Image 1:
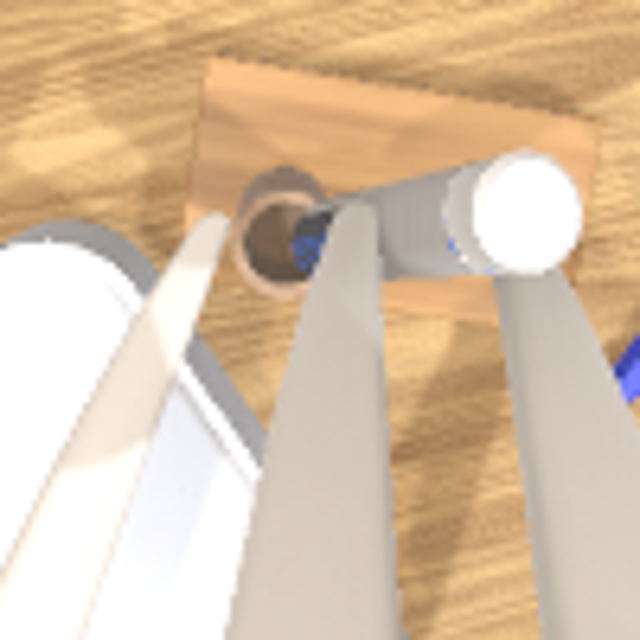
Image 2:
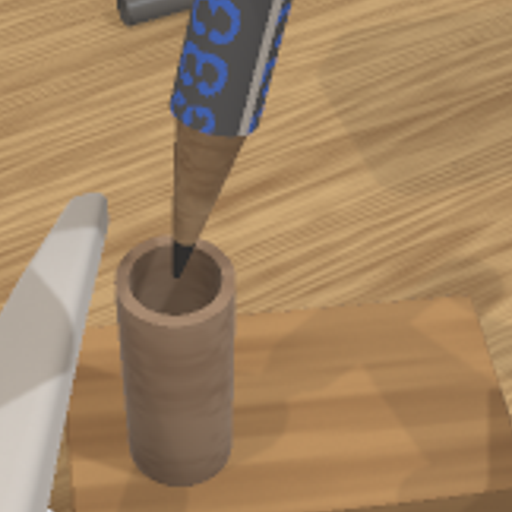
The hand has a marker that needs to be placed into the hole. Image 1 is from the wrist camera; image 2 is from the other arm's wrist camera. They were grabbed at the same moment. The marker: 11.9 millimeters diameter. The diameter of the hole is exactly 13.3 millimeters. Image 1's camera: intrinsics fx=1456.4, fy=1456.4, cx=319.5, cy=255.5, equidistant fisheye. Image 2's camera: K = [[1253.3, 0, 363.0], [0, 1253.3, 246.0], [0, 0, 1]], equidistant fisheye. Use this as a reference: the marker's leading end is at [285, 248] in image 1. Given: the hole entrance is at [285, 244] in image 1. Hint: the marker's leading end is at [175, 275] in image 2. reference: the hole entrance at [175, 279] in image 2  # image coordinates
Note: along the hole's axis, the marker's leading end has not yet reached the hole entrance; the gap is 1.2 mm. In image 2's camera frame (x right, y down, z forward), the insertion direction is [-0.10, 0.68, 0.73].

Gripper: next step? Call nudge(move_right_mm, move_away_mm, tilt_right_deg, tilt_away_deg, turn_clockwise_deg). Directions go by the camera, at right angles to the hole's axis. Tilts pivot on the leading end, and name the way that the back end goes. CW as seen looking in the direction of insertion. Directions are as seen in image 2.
nudge(-0.1, 0.5, -12, -14, 0)
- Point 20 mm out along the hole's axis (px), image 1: [286, 263]
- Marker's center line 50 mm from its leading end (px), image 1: [389, 232]
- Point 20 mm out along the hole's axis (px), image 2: [173, 176]
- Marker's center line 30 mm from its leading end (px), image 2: [221, 85]
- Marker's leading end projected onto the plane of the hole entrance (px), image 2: [176, 281]
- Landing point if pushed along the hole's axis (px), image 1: [285, 247]
